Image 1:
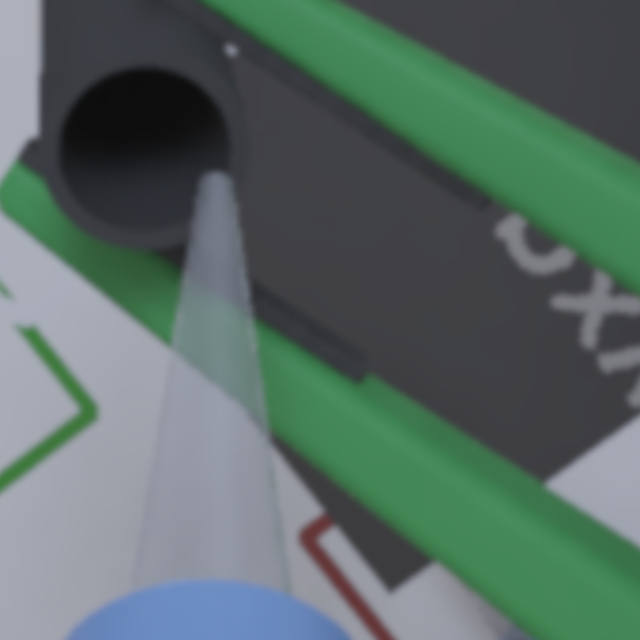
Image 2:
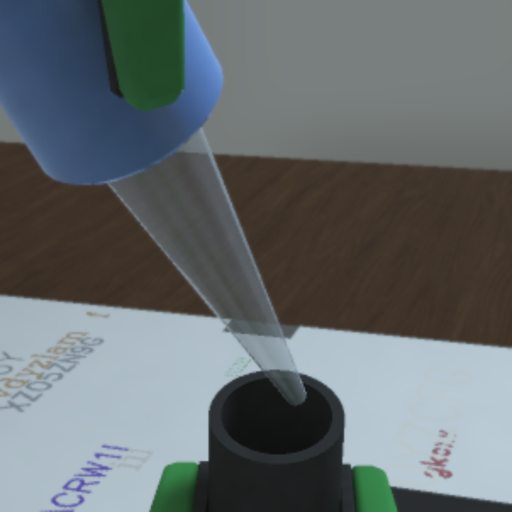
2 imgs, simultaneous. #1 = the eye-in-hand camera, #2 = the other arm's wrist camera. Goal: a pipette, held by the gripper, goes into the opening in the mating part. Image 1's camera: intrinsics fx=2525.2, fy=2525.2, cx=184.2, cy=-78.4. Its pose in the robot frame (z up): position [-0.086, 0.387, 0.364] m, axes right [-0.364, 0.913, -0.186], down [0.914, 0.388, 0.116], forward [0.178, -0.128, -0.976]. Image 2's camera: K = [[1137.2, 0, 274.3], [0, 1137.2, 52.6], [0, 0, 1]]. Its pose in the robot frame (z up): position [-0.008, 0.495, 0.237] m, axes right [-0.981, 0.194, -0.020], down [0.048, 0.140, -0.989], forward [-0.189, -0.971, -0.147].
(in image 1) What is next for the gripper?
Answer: Swing the pipette's back end 7.5° right and 24.1° closer to the camera, pivoting on its leading end. Shift the pipette 5 mm left and 1 mm closer to the camera. Then slide it straight in.
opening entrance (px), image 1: x=144, y=149
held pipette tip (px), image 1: x=216, y=184
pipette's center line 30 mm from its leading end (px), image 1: x=211, y=495
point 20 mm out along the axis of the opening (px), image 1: x=155, y=236
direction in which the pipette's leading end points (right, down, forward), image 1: [0.02, -0.61, 0.79]
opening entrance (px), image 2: x=276, y=414
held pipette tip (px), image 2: x=297, y=397
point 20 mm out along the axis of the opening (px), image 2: x=280, y=277
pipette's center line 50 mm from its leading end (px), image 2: x=104, y=69
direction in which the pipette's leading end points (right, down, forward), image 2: [0.37, 0.77, 0.52]
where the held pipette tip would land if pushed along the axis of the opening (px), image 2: x=295, y=442
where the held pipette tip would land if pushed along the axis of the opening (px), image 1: x=210, y=156
